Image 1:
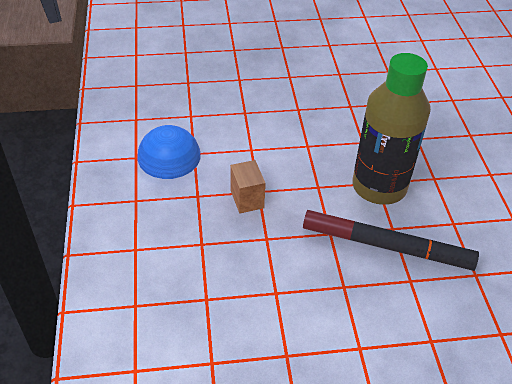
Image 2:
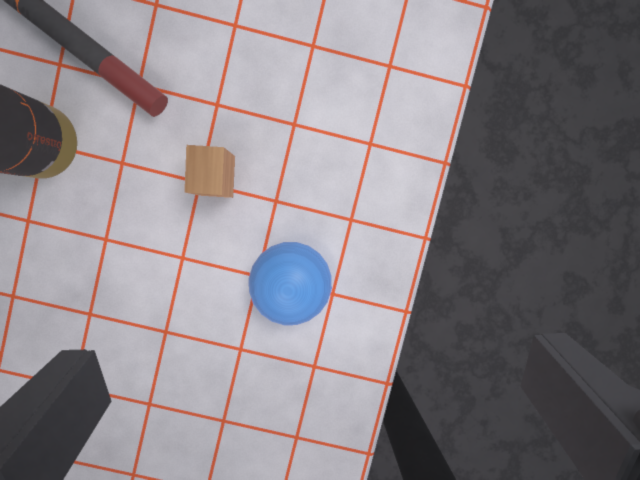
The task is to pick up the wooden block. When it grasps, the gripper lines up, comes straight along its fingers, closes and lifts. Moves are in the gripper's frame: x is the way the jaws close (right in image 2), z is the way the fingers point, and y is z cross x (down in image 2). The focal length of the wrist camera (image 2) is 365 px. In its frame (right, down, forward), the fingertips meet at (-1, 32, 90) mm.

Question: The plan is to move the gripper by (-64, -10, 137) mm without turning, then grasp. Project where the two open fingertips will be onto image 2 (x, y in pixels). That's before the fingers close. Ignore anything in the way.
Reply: (109, 190) and (291, 185)

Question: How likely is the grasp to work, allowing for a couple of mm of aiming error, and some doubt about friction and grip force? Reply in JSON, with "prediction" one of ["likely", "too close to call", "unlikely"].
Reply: {"prediction": "unlikely"}

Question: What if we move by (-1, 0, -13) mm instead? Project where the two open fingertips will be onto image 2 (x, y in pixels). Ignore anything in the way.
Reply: (65, 422) and (553, 404)

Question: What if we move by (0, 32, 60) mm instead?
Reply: (195, 329) and (435, 321)

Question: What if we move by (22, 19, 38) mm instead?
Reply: (233, 336) and (517, 326)

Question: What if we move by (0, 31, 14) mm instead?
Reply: (153, 418) and (481, 406)
